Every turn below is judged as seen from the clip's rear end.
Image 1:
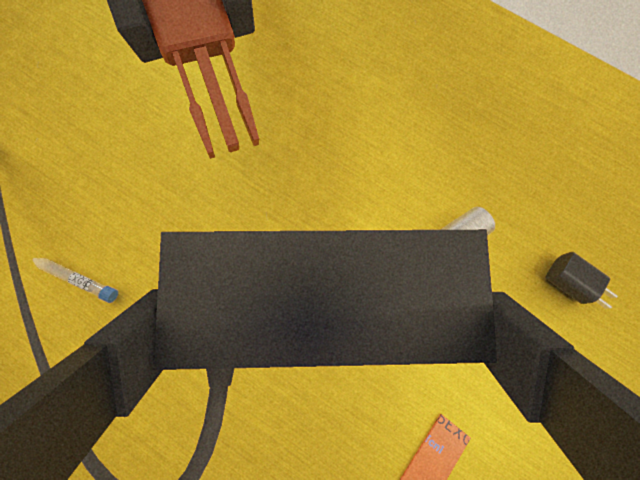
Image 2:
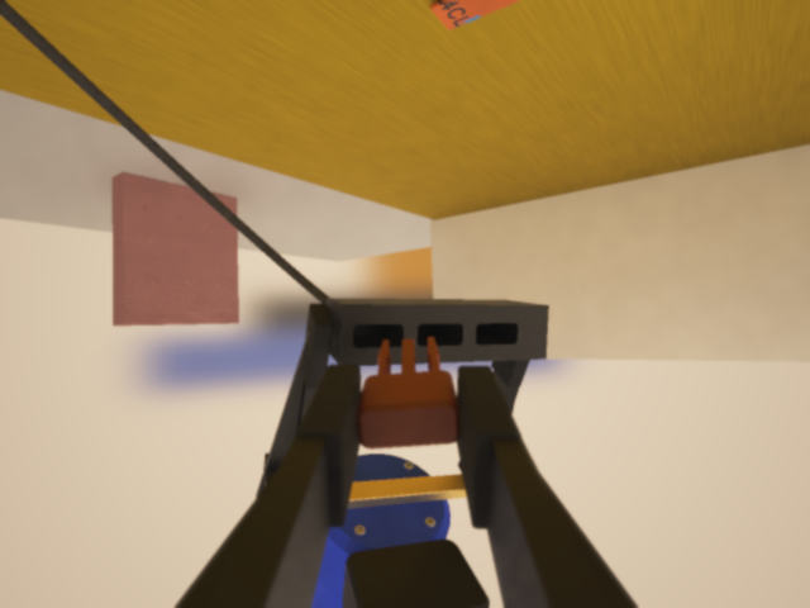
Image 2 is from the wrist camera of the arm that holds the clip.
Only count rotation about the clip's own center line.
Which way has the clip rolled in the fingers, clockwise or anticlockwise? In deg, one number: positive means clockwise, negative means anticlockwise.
-5
